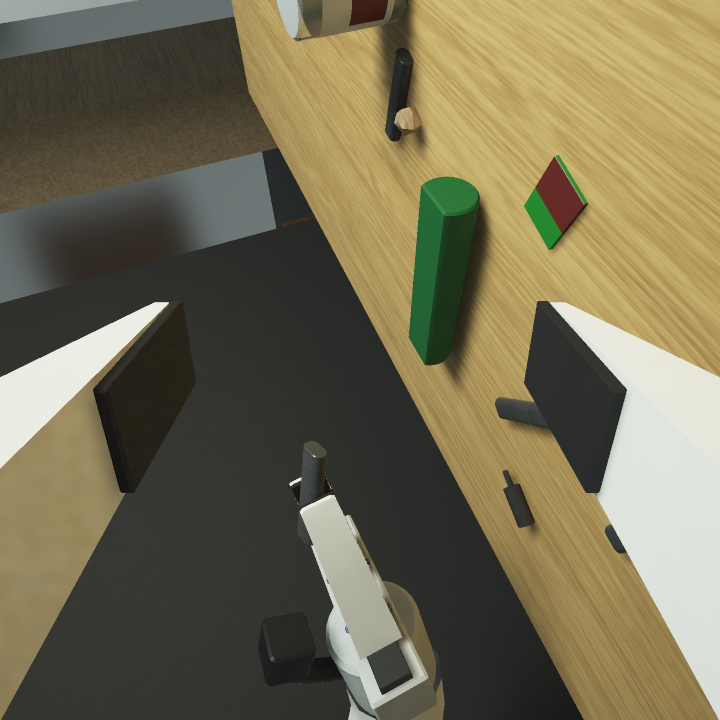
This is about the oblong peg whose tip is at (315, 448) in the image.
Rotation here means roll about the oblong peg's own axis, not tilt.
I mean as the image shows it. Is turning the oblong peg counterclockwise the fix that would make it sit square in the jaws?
no
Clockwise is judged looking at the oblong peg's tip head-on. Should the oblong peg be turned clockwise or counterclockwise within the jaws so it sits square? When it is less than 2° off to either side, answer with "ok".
clockwise
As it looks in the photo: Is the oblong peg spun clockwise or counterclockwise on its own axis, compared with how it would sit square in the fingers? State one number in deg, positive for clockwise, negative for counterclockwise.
-17
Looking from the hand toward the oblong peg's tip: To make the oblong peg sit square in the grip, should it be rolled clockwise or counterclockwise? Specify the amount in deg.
17° counterclockwise
